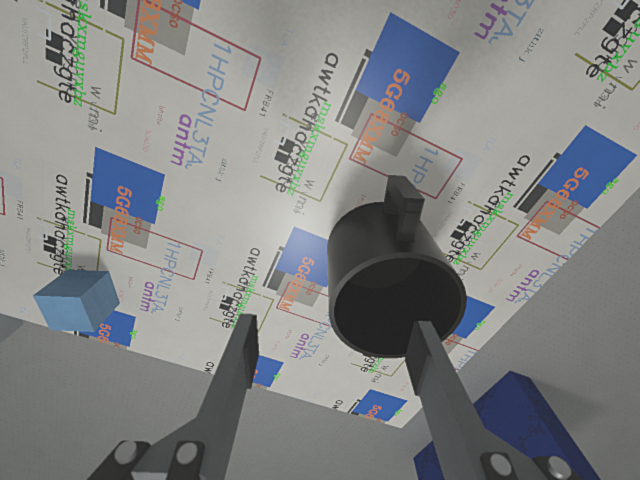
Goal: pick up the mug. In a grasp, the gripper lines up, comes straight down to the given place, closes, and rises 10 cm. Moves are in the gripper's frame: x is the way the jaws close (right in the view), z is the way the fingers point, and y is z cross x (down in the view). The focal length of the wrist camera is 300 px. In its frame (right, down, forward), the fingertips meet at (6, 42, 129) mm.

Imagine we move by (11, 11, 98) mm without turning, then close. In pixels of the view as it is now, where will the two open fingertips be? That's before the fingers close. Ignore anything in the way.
(299, 246) and (387, 250)

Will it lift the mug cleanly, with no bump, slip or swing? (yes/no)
yes

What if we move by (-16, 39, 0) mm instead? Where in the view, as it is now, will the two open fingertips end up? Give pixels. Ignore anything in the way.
(229, 390) and (361, 396)

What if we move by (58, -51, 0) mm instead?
(417, 236) and (599, 245)

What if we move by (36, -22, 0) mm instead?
(346, 297) and (509, 304)

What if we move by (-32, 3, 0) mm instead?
(185, 336) and (335, 342)

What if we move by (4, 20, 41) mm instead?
(281, 306) and (392, 311)

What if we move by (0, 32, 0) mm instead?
(261, 383) and (396, 388)

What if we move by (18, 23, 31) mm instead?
(303, 323) and (418, 328)
